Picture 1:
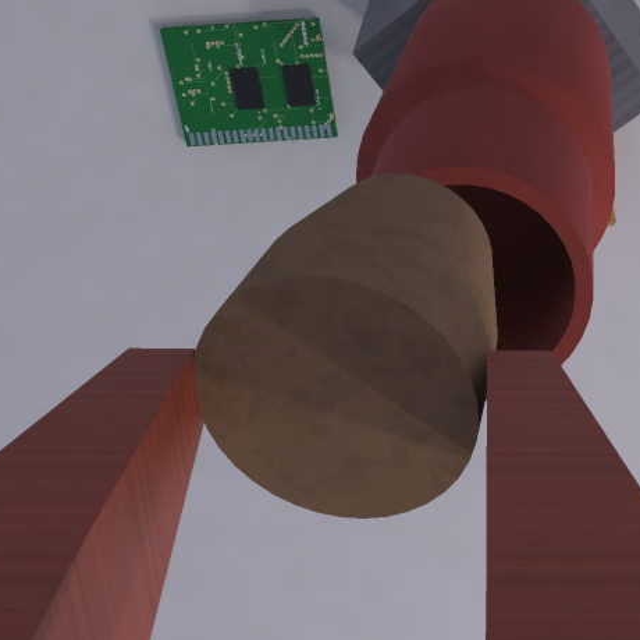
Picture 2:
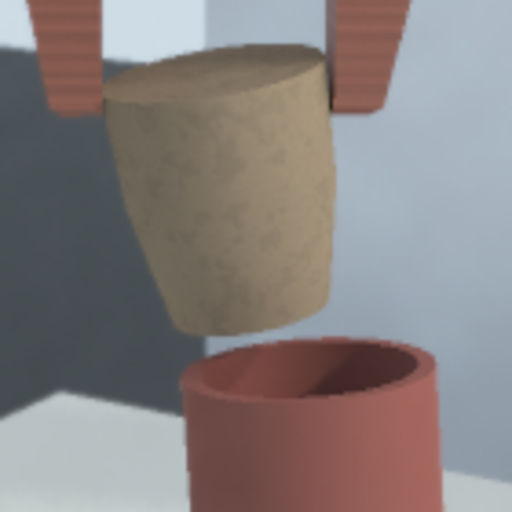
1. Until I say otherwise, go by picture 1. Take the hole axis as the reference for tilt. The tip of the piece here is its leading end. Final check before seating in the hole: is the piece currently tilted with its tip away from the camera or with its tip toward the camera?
It is tilted with its tip 6° toward the camera.
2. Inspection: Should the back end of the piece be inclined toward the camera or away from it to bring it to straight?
The back end should be inclined 6° toward the camera.
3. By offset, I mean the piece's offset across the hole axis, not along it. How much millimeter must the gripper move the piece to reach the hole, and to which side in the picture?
8.9 mm to the right
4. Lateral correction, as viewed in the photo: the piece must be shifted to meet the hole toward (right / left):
Right
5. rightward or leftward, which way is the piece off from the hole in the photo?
leftward
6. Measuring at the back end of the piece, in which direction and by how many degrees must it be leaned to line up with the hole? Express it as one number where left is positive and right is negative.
-5°
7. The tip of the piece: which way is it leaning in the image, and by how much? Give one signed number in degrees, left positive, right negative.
-5°
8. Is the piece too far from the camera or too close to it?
Too close to the camera, by 6.6 mm.
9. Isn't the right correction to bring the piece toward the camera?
No
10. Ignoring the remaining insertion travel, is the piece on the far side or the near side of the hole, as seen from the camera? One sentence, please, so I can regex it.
It is on the near side.
